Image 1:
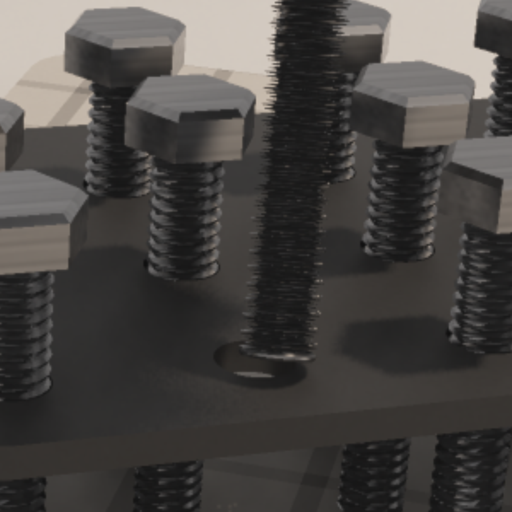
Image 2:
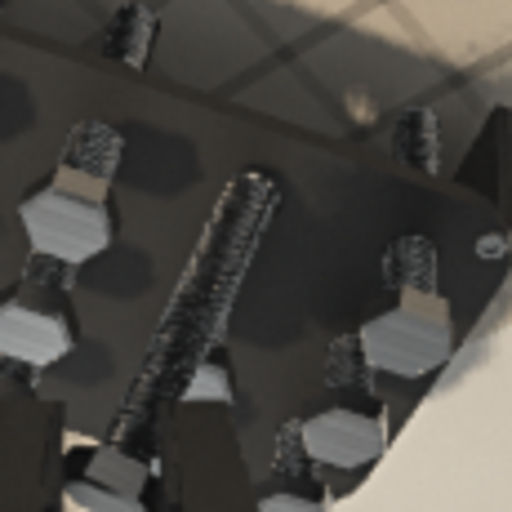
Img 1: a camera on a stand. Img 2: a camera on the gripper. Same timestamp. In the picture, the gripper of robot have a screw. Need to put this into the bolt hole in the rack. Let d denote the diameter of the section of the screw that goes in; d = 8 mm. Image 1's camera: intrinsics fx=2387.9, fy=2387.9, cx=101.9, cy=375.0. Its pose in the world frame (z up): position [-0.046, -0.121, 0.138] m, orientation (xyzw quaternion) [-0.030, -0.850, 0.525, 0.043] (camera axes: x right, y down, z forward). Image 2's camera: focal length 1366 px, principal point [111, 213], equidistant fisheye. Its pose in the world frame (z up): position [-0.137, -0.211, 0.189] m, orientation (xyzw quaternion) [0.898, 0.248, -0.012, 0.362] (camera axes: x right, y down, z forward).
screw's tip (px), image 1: [277, 358]
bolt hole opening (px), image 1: [255, 358]
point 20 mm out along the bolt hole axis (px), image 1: [269, 172]
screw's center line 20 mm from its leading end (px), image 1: [296, 156]
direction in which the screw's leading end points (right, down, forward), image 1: [-0.09, 0.99, 0.08]
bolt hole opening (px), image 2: [256, 198]
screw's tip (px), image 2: [255, 187]
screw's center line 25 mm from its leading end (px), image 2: [188, 327]
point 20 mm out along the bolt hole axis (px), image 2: [238, 290]
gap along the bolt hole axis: 0.0015 m
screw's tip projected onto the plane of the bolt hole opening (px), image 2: [256, 181]
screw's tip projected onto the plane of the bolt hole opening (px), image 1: [276, 371]
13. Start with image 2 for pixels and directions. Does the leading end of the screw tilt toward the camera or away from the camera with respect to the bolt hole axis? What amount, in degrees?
18.2 degrees toward
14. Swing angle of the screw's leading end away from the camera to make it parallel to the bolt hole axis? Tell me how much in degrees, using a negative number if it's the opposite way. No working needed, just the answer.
18.2
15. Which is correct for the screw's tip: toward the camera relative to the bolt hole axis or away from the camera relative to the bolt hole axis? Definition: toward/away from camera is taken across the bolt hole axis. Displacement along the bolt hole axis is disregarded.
toward
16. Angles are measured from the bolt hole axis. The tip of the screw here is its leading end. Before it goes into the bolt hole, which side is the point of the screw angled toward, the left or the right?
It's angled toward the right.
